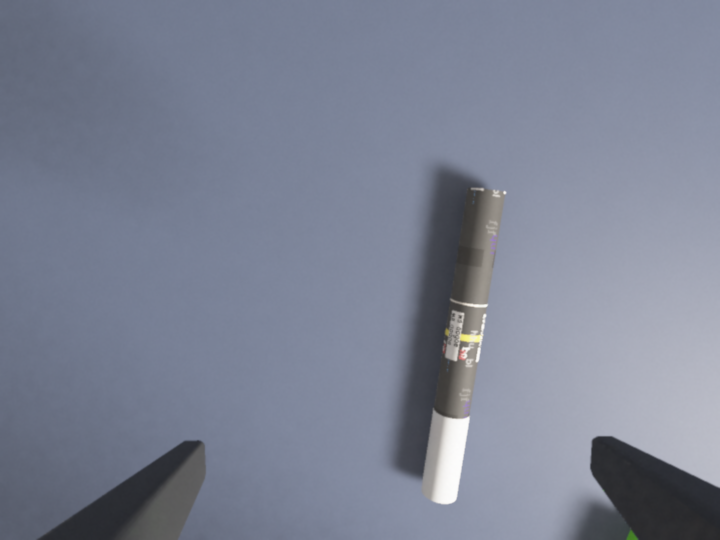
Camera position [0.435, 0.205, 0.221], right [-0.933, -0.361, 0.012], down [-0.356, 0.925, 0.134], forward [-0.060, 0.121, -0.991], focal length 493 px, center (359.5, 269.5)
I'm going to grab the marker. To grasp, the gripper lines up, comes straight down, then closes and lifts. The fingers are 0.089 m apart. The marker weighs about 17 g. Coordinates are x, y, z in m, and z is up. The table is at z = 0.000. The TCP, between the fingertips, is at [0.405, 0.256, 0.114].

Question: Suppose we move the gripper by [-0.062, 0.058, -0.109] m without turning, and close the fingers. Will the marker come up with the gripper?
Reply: Yes
